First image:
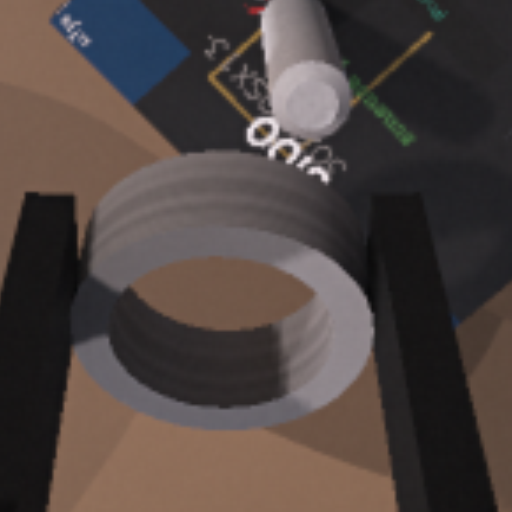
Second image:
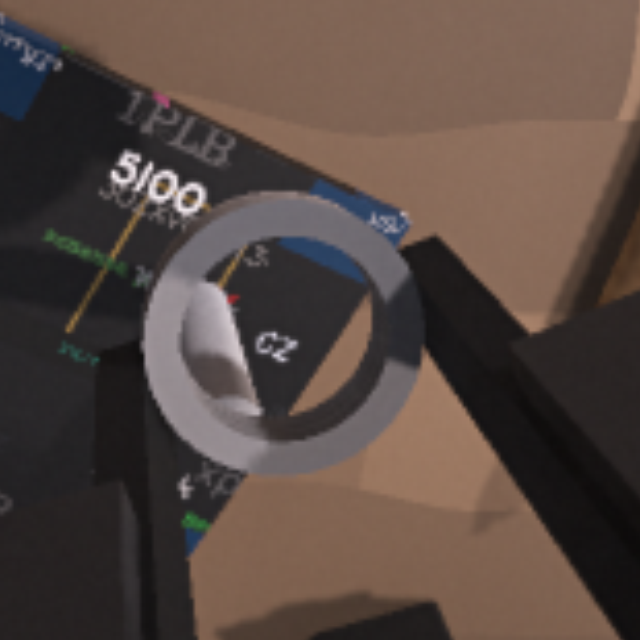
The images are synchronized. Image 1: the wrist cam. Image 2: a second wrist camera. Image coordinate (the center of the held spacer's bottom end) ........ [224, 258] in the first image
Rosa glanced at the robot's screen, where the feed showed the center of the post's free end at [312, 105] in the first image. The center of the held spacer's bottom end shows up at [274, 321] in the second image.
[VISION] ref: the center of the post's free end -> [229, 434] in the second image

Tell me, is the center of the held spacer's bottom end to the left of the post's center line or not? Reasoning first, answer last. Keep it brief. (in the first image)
Leading end at [224, 258], post at [312, 105]
Gap along the axis ≈ 4.0 mm
Pushed straight on, it lands at [224, 240]
Its miss has a component of 100.0 px to the left
Scale that way ≈ 11.02 px/mm
Offset = 100.0 / 11.02 = 9.1 mm
Answer: yes
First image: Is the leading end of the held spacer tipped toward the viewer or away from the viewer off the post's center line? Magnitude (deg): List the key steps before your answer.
Leading end at [224, 258]
10 mm back along its center line: [220, 340]
If it were straight, that would be at [224, 311]
The difference has a component of 31.5 px away from the viewer
At about 10.43 px/mm, that's 31.5 / 10.43 = 3.0 mm
Its tail end leans asin(3.0 / 10) = 17° that way, so its leading end points toward the viewer
Answer: toward, 17°
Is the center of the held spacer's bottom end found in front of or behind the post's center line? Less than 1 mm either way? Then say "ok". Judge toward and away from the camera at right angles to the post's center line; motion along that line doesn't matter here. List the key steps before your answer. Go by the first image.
The first image: leading end at [224, 258], post at [312, 105]
The second image: leading end at [274, 321], post at [229, 434]
Let g be the gap along the axis, d the offset away from the first image's camera, and s the offset to the right in the first image
s ≈ -9.1 mm
In the first image it looks 11.9 mm out along the axis: 0.33 g + 0.94 d + 0.12 s = 11.9
In the second image it looks -9.4 mm out along the axis: 0.55 g - 0.83 d + 0.14 s = -9.4
Solving: g = 4.0 mm, d = 12.4 mm
Answer: behind
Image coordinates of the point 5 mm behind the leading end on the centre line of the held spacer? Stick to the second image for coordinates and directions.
[280, 331]
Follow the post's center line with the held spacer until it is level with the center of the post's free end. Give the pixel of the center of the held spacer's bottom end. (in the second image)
[267, 303]
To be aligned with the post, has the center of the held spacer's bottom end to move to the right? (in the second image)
no
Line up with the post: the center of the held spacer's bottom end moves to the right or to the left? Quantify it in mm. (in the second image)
left, 7.5 mm
